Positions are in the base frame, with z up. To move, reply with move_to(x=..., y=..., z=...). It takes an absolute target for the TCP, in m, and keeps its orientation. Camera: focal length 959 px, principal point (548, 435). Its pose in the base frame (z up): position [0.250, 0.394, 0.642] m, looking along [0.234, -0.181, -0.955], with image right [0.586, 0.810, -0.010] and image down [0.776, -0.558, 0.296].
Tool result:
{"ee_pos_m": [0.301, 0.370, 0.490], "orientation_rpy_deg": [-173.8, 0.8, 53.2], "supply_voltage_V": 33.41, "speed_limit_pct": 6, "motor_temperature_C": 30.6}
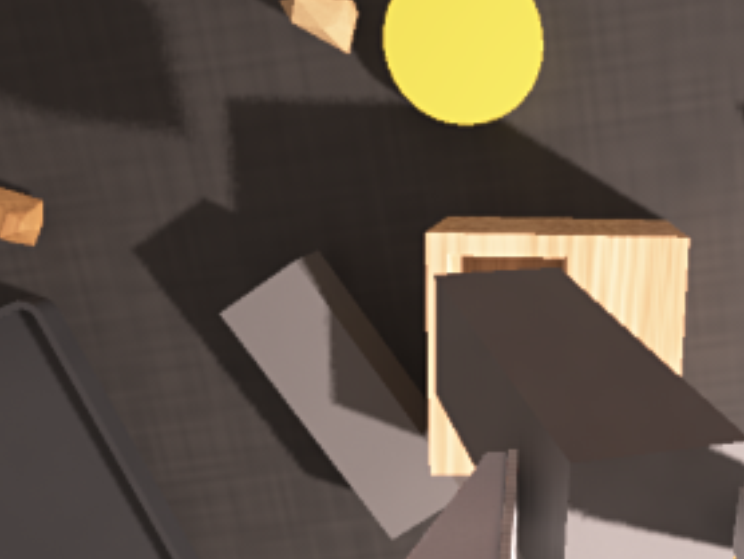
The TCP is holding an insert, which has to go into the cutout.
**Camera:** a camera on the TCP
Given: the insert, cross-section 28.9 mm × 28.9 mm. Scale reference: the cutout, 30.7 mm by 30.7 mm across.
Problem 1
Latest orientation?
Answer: [-173.8, 0.8, 53.2]
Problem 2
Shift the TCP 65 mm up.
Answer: move_to(x=0.301, y=0.370, z=0.555)
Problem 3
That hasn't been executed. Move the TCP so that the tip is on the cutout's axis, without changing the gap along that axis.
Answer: move_to(x=0.304, y=0.368, z=0.490)
